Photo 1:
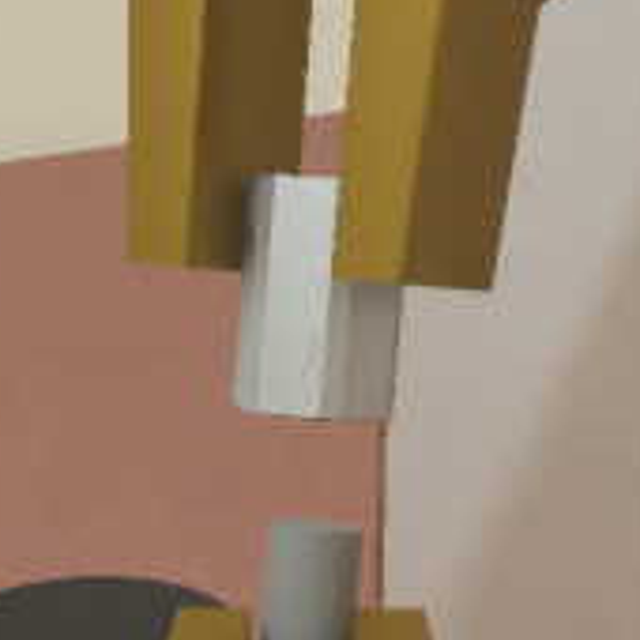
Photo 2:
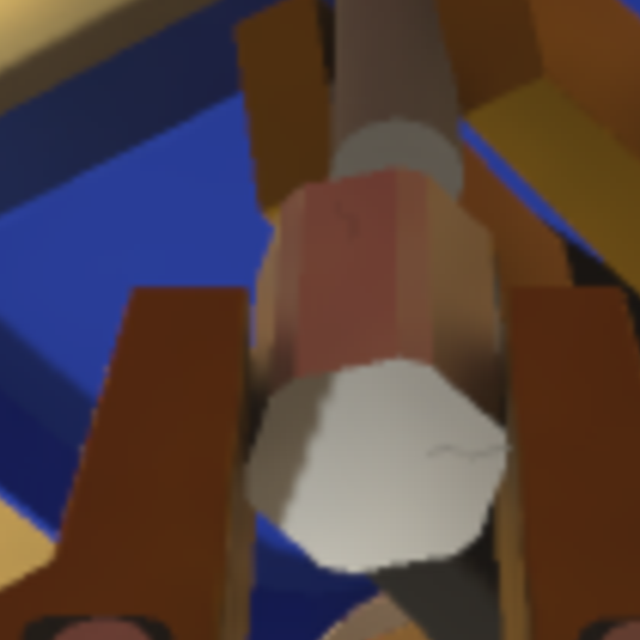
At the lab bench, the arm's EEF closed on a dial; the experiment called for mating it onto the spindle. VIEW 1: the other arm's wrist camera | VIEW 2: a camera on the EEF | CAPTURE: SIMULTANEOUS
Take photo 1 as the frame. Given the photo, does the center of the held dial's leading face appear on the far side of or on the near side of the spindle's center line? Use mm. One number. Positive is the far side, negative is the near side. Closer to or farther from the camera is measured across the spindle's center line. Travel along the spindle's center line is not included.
0.3
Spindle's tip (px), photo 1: [317, 525]
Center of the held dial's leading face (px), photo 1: [311, 414]
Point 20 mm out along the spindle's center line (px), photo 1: [335, 304]
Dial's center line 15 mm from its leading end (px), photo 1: [325, 246]
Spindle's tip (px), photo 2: [397, 177]
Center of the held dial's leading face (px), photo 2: [376, 266]
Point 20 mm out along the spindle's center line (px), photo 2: [398, 353]
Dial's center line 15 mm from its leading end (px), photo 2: [375, 409]
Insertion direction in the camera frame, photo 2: [0.01, -0.51, 0.86]
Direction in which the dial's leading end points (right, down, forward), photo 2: [0.01, -0.51, 0.86]
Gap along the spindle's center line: 10.0 mm
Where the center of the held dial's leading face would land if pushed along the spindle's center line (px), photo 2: [376, 182]
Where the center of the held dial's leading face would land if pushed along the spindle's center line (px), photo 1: [302, 524]
